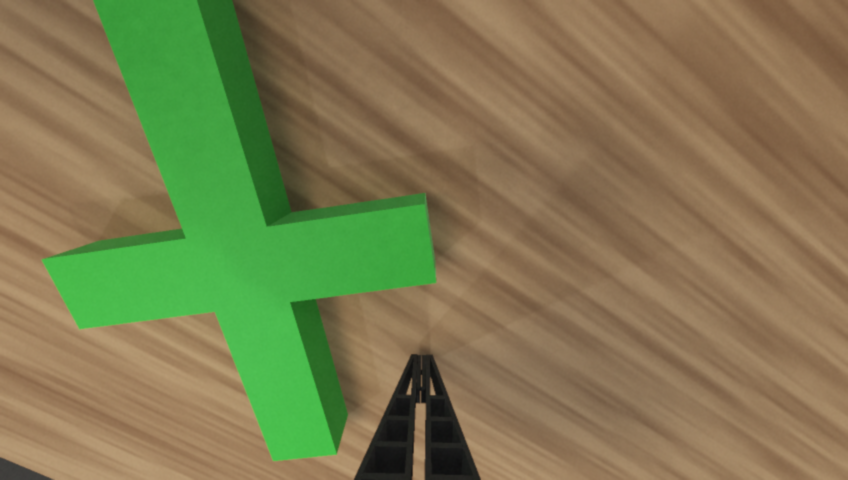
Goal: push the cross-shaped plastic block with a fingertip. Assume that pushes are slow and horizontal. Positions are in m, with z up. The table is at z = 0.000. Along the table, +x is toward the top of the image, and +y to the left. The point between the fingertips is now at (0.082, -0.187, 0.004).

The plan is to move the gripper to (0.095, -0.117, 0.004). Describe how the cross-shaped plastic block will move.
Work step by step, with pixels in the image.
The push goes from (421, 361) to (247, 332).
In the image, it goes mostly left.
The center of mass is at (254, 260). Projected to the push's height, it's at (262, 254).
The push's line passes below the center of mass.
Pushing left, below the center of mass, turns it clockwise.
Answer: It slides, and turns clockwise by about 25° (seen from above).

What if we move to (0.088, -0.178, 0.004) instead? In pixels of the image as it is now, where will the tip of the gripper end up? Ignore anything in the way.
(398, 348)

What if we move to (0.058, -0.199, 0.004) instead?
(449, 406)

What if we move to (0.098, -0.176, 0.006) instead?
(393, 329)

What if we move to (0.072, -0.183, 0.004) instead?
(411, 382)
